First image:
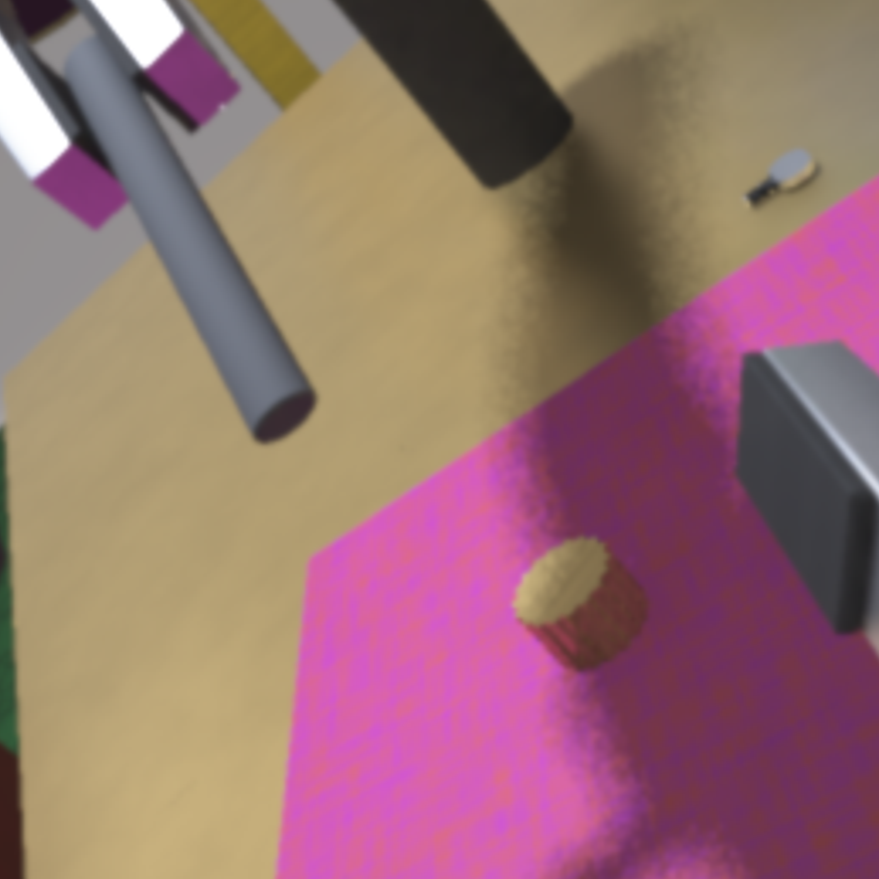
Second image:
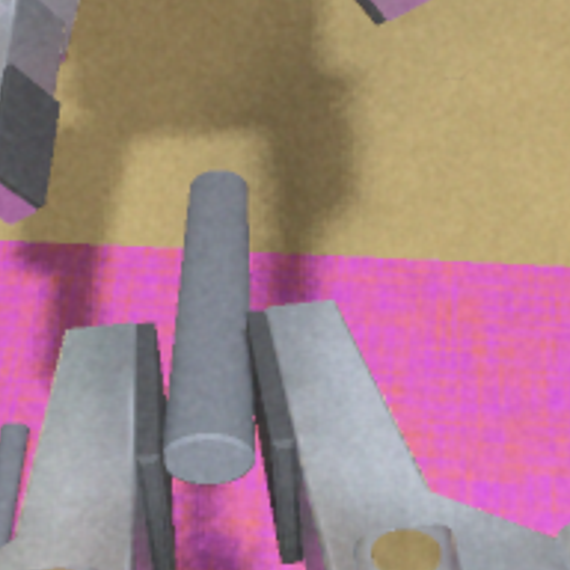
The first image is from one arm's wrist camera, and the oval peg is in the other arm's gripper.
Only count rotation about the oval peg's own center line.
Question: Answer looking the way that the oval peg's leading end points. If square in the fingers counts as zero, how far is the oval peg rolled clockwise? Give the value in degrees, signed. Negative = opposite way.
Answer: 4
